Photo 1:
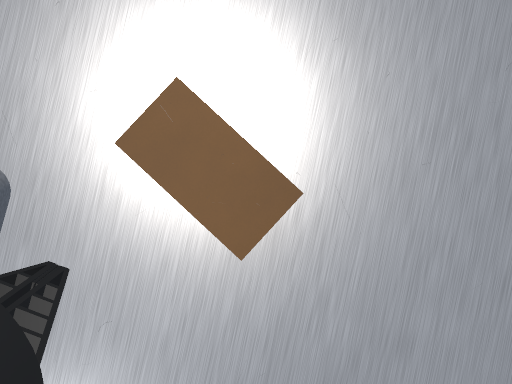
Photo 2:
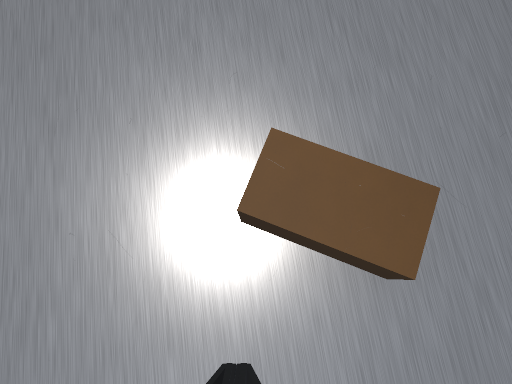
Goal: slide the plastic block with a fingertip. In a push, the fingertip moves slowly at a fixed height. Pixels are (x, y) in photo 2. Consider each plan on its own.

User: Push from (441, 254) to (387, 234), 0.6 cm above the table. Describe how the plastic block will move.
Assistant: It slides along with almost no turn.

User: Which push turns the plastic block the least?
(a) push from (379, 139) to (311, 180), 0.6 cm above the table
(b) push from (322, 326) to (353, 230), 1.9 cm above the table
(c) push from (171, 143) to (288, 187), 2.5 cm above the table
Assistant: (c)
